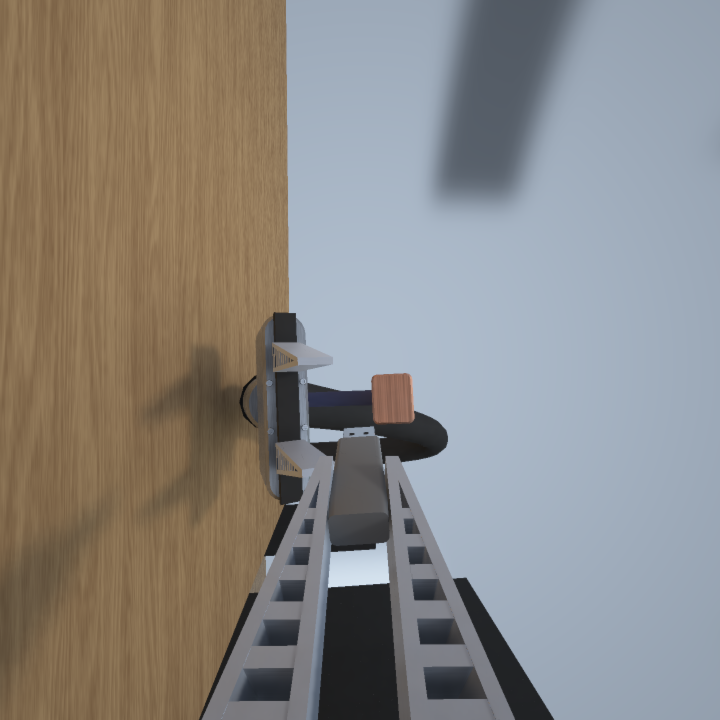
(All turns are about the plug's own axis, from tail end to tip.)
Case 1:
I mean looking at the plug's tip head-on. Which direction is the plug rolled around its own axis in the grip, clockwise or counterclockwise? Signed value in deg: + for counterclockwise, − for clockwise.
-4.1
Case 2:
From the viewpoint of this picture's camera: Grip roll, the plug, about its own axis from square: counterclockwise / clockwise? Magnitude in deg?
4.1 degrees counterclockwise
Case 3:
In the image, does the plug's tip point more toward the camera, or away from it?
away
